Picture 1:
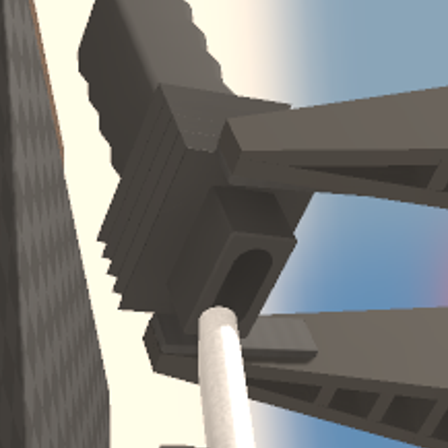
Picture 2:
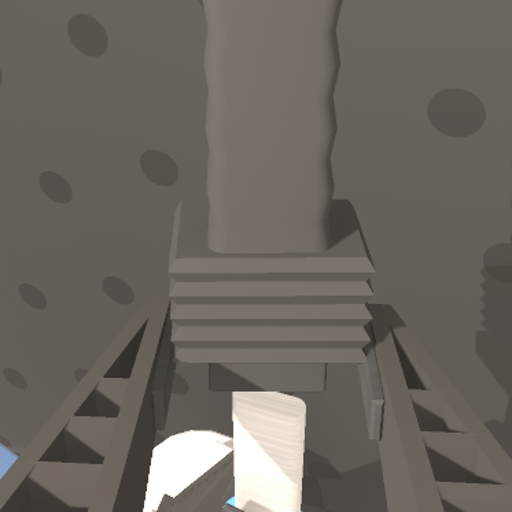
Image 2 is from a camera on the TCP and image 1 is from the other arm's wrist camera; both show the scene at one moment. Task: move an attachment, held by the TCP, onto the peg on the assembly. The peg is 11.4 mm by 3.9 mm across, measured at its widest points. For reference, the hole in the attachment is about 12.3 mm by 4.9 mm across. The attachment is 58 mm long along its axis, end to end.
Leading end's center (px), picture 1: (239, 289)
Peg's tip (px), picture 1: (216, 346)
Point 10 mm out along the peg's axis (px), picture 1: (209, 285)
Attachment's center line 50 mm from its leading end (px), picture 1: (140, 54)
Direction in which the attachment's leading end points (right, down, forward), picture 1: [0.20, 0.65, -0.73]
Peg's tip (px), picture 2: (268, 400)
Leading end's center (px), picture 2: (265, 373)
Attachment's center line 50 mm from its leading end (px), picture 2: (269, 21)
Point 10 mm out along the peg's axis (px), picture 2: (269, 354)
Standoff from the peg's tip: 10 mm
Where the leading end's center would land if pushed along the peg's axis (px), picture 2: (265, 419)
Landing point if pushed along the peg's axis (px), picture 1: (249, 348)

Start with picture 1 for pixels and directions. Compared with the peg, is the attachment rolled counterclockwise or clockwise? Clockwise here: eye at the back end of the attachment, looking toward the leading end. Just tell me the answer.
Counterclockwise

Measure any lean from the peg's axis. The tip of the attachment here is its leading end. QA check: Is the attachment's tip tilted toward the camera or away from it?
The tip is tilted 5° away from the camera.

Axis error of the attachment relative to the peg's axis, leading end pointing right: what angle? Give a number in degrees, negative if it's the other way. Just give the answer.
+10

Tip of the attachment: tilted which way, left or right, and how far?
10° to the right

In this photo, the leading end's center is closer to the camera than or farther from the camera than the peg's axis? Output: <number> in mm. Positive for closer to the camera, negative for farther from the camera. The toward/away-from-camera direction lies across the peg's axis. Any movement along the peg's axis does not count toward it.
-1

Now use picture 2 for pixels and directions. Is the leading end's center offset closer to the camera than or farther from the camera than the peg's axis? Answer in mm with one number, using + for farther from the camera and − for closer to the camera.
-4

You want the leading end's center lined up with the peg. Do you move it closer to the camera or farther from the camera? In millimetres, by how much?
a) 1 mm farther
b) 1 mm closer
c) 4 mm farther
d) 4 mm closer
c
